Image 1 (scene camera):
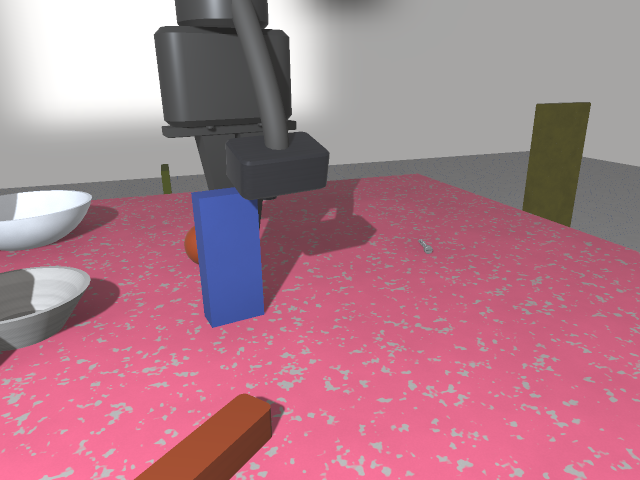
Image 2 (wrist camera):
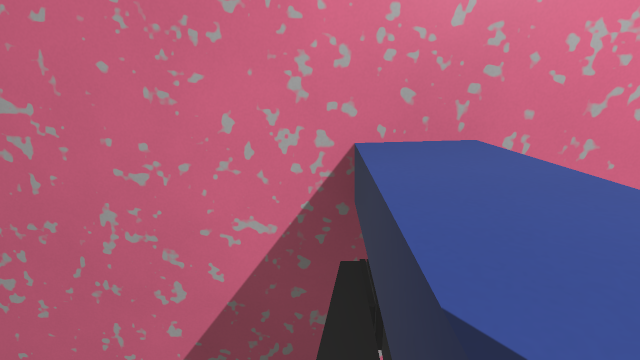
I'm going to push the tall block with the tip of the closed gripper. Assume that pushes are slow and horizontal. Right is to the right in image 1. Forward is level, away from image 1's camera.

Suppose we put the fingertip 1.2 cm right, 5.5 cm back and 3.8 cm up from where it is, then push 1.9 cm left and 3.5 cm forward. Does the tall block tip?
Yes.
